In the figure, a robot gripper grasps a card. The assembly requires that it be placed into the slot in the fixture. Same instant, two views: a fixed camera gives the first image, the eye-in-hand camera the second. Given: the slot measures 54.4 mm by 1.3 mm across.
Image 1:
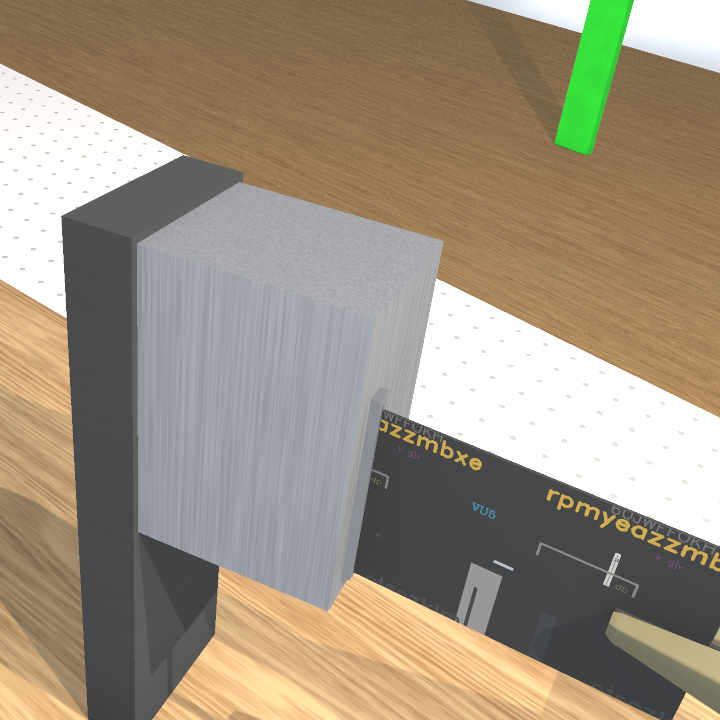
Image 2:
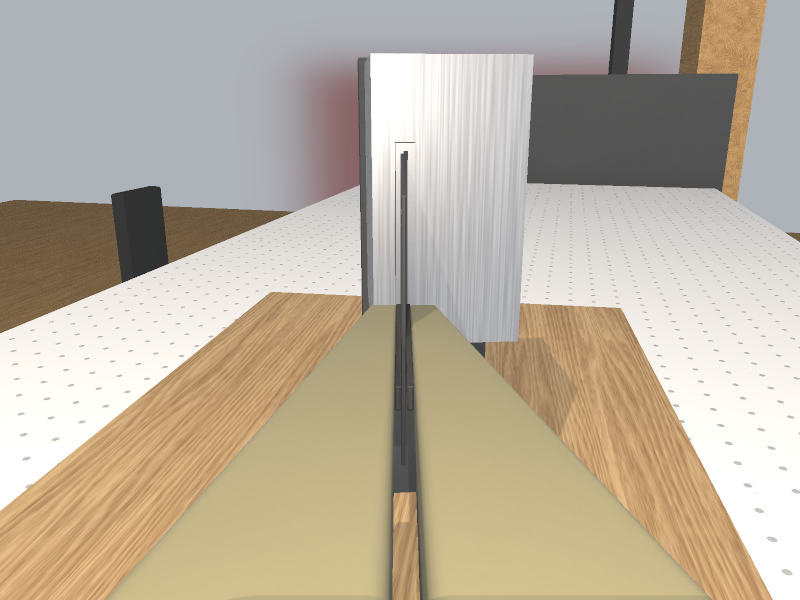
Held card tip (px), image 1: [367, 495]
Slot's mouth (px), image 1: [368, 491]
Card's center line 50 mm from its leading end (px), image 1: [555, 579]
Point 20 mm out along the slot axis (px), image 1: [442, 518]
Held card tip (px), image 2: [402, 241]
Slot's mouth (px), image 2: [405, 239]
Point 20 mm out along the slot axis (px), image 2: [411, 254]
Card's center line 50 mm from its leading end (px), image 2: [402, 286]
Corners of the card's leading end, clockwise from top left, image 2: [400, 158], [403, 158], [403, 319], [400, 319]
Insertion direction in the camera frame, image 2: [-0.08, -0.29, 0.95]
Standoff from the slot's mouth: 0.3 mm
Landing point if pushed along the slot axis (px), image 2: [402, 241]
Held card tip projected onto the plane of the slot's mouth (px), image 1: [366, 495]

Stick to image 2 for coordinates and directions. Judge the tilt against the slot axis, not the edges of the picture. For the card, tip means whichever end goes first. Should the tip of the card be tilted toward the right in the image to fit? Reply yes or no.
no

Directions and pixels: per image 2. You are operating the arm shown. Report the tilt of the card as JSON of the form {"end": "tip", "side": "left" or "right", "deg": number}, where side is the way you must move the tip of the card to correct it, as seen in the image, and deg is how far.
{"end": "tip", "side": "left", "deg": 4.6}

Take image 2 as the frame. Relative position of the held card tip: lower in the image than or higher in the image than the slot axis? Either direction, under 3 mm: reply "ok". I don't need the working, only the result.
ok

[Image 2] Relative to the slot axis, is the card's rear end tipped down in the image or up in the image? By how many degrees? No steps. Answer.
Down, 0.3°

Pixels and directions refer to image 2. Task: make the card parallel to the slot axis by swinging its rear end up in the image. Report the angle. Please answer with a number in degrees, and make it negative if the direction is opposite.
+0.3

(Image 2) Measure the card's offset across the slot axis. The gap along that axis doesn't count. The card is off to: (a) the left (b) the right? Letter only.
a

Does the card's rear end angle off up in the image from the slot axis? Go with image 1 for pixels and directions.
No

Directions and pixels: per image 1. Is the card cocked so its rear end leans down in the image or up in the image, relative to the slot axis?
Down

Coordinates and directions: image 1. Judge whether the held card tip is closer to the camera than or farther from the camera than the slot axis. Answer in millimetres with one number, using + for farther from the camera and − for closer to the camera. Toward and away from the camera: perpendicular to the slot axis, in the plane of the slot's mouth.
-0.4
